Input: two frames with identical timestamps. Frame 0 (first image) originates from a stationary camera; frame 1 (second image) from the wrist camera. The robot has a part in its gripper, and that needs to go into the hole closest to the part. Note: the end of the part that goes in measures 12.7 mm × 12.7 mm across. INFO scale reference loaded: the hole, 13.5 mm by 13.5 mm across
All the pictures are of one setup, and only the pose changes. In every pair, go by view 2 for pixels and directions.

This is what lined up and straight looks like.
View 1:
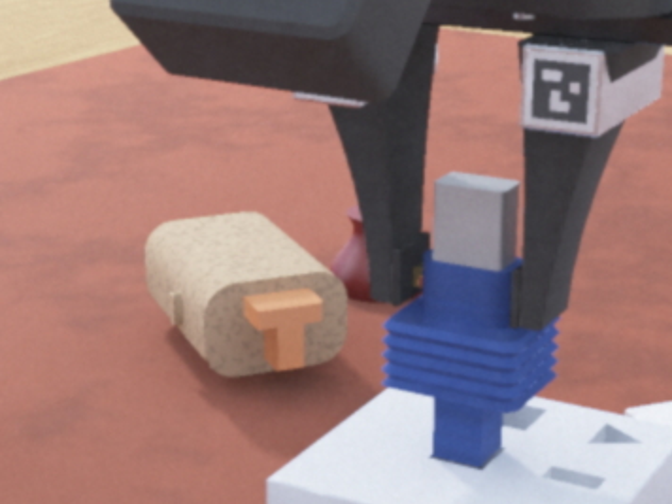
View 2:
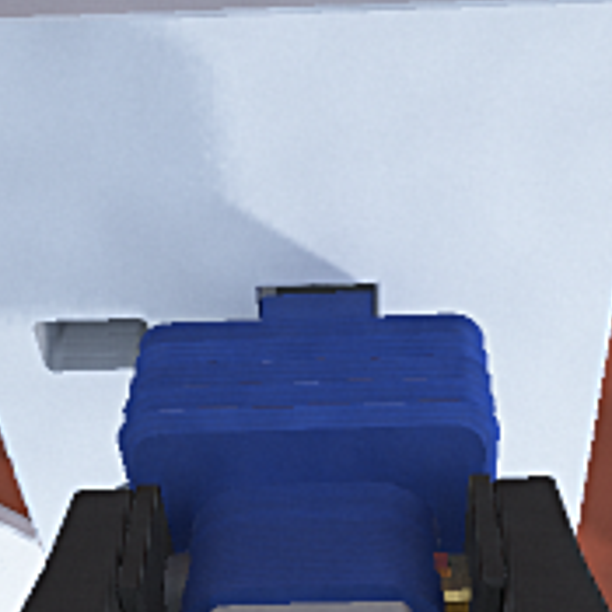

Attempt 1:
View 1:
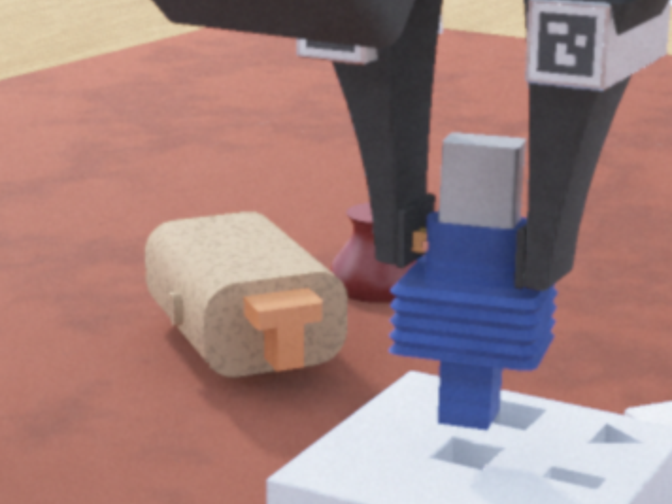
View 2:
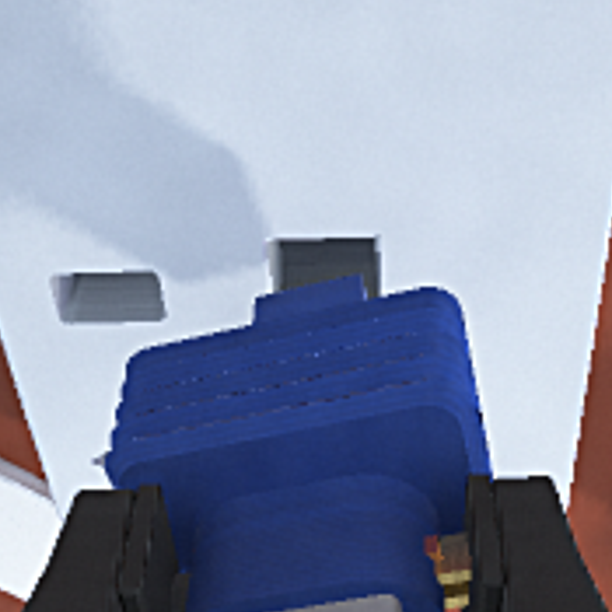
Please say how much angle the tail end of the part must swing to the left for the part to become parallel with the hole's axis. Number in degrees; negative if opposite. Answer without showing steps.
0
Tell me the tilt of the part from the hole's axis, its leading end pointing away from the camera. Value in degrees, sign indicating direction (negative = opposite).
-2
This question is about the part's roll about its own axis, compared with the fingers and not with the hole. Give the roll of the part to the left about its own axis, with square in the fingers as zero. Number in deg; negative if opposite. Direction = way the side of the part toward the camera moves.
12
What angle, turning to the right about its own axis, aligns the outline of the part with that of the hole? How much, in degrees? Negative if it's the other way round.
12

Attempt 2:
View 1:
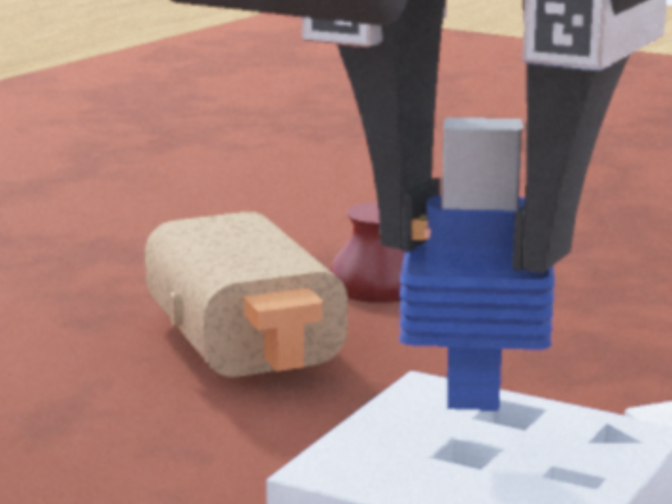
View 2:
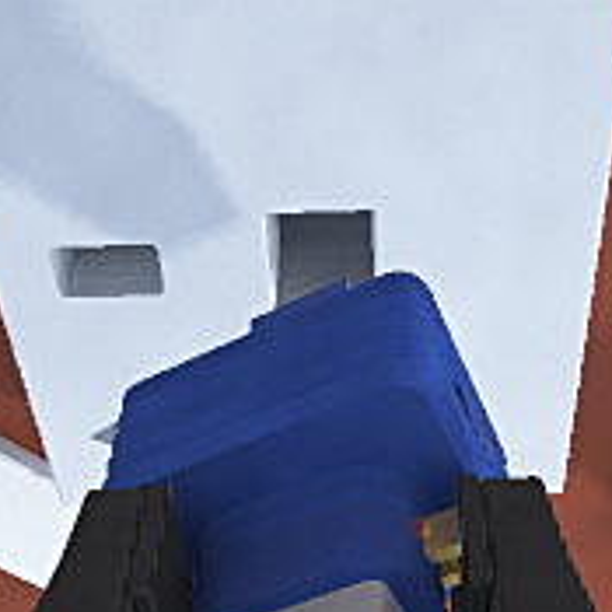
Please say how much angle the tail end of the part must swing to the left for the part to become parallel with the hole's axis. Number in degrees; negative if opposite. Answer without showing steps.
0
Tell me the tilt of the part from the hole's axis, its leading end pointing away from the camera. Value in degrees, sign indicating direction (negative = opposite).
0
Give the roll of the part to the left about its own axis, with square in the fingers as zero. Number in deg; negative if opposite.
23
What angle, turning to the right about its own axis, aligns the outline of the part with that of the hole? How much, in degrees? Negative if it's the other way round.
23

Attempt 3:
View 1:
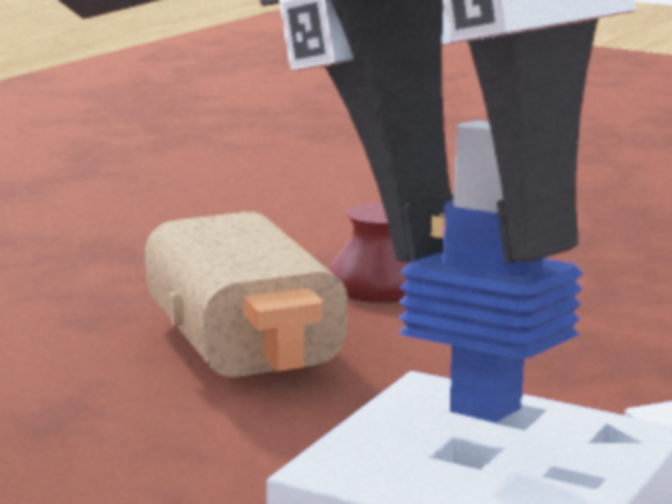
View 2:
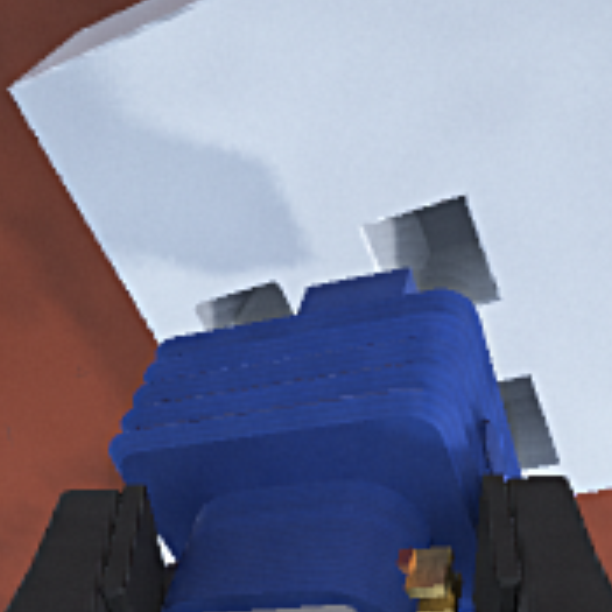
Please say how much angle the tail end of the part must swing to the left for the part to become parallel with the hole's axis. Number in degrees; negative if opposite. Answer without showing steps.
5
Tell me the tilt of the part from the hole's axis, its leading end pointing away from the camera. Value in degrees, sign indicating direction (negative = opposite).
-3
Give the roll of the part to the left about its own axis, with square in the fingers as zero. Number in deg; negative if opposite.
17
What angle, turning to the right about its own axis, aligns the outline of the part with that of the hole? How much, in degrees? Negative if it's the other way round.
-6

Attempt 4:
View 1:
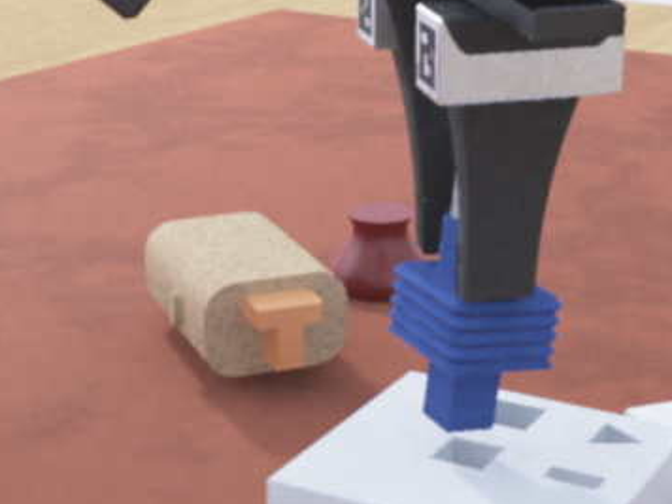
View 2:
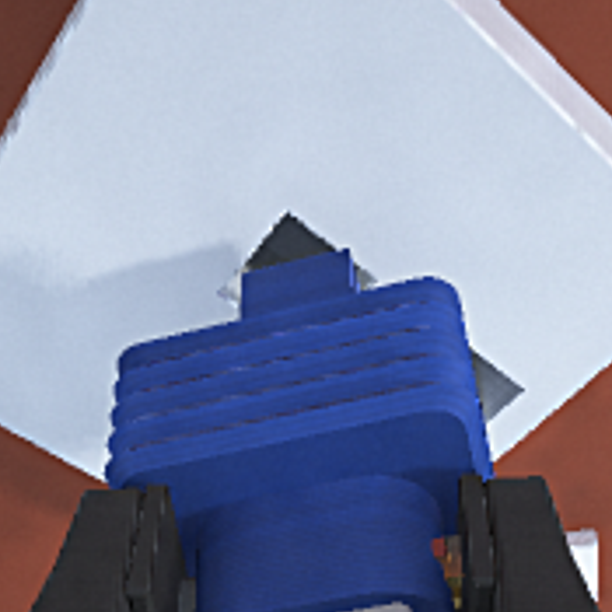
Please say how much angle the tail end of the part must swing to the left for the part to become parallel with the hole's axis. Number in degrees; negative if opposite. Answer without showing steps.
2
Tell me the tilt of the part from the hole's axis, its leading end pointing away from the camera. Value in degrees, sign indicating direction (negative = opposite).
-6
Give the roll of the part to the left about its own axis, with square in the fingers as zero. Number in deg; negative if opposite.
12

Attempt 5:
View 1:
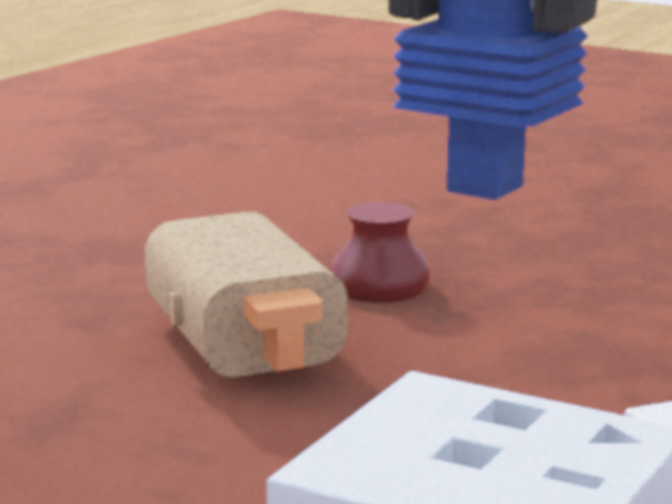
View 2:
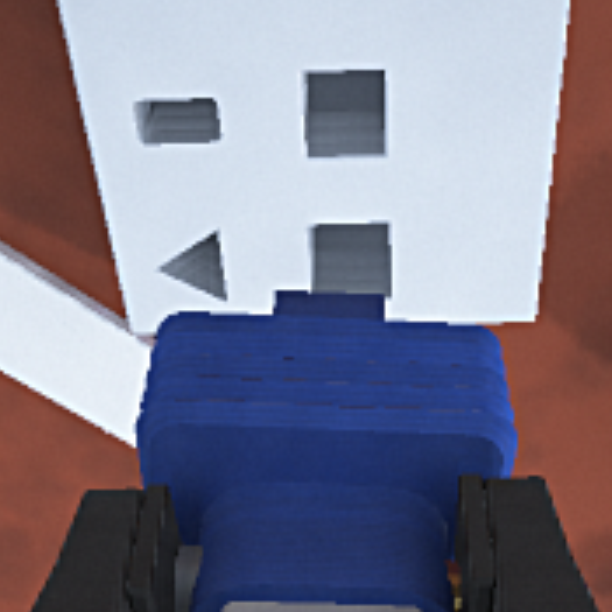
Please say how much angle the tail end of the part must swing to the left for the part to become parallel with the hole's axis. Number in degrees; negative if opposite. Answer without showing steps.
0
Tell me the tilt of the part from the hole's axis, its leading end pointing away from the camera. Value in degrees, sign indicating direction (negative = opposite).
0
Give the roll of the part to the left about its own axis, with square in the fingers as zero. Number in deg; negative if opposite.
-5
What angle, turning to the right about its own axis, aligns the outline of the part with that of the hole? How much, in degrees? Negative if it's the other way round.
-5
